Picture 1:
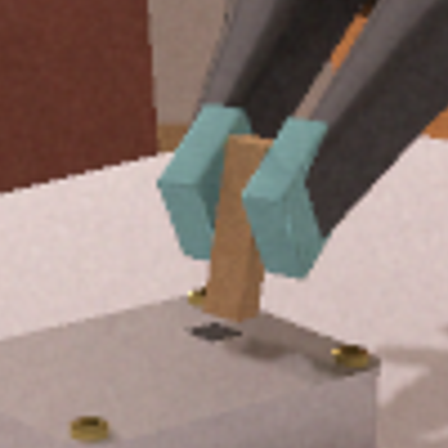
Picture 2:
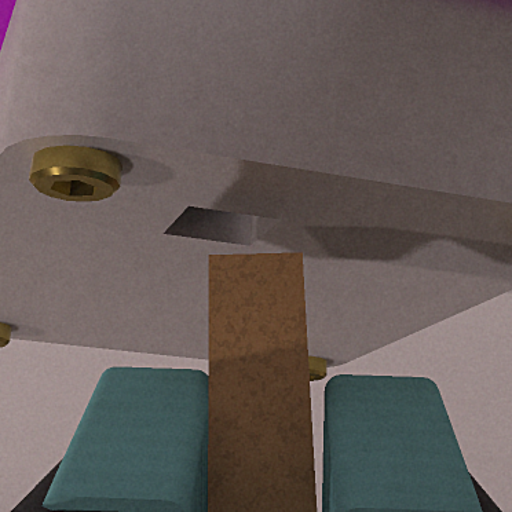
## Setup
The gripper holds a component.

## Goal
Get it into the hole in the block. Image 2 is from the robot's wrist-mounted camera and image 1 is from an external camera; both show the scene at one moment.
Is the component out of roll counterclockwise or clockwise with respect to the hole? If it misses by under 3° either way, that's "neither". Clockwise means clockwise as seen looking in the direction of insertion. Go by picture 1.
Counterclockwise
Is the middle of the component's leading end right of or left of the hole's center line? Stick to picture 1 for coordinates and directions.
Right
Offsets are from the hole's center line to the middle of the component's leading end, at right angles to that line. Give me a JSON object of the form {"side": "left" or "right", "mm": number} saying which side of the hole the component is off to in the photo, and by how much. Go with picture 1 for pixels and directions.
{"side": "right", "mm": 2.9}
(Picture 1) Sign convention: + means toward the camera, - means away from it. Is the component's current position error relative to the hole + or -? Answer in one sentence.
The error is +.
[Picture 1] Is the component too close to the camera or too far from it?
Too close
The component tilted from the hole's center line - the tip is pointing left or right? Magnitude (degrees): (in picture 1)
7° left
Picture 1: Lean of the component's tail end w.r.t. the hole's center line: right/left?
Right
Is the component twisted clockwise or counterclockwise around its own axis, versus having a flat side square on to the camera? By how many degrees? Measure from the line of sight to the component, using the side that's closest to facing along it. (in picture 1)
Hard to tell from this view: somewhere between 55° clockwise and 4° clockwise. A closer look or another angle would help.
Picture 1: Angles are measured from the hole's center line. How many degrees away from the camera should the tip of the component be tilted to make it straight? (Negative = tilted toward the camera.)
5°
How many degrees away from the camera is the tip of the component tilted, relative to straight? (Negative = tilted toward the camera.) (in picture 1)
-5°
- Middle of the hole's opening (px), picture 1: [213, 332]
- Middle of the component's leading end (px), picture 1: [230, 314]
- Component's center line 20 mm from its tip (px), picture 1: [246, 205]
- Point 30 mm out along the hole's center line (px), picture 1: [217, 170]
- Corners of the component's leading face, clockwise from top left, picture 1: [202, 312], [222, 307], [257, 316], [238, 322]
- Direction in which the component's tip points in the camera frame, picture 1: [-0.15, 0.96, 0.23]
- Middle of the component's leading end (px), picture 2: [256, 272]
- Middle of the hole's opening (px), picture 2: [220, 226]
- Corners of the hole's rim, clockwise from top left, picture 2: [188, 206], [281, 219], [250, 245], [162, 233]
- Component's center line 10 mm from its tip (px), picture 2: [259, 399]
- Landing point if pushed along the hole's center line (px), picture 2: [257, 226]
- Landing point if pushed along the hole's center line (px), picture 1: [229, 334]
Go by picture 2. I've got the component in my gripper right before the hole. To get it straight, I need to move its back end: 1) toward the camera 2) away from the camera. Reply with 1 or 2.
2
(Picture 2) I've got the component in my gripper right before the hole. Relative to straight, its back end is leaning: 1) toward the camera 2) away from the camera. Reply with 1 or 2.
1
